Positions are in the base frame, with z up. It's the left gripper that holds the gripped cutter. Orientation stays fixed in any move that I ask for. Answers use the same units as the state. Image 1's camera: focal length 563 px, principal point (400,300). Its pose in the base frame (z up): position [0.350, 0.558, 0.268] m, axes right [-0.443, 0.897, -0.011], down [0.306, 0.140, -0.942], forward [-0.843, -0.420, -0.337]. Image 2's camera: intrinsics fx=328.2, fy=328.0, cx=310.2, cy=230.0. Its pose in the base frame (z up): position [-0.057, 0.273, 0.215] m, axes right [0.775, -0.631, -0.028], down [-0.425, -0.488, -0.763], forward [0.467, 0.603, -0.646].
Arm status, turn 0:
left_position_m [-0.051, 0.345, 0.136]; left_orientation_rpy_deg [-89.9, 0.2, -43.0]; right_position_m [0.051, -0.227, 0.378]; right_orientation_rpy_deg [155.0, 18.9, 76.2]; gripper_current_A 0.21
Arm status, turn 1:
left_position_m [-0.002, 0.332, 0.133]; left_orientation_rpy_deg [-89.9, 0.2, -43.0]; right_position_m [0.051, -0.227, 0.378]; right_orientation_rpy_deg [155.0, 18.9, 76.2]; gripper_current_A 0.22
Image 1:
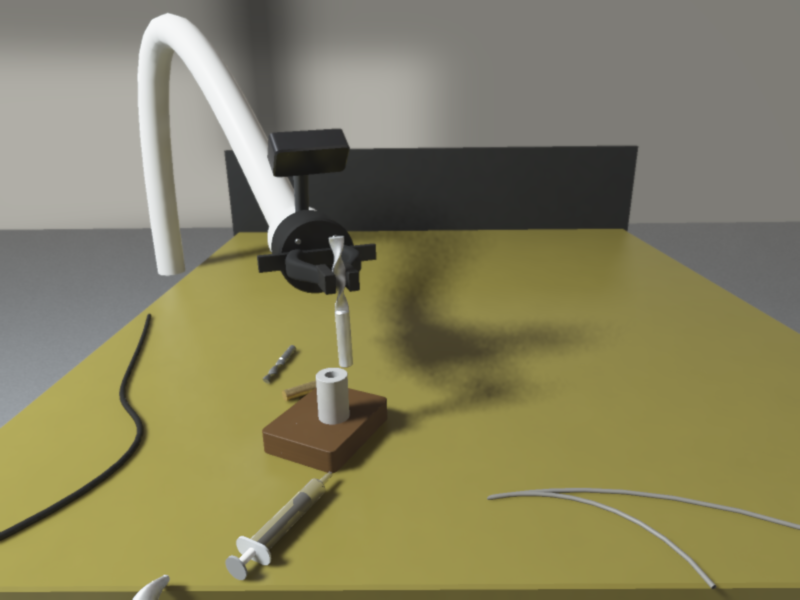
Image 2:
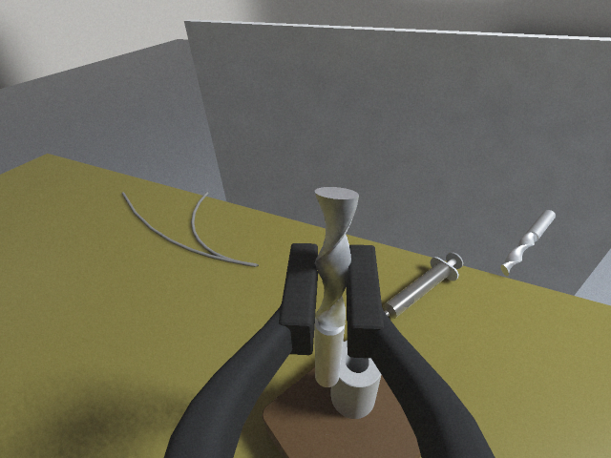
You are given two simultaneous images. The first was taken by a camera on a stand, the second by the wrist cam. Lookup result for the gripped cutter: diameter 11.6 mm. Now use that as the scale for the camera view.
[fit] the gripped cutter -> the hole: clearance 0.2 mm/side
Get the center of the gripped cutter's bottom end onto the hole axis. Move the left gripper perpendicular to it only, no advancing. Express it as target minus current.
[0.017, -0.004, 0.000]
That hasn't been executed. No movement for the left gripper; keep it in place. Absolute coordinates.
[-0.002, 0.332, 0.133]
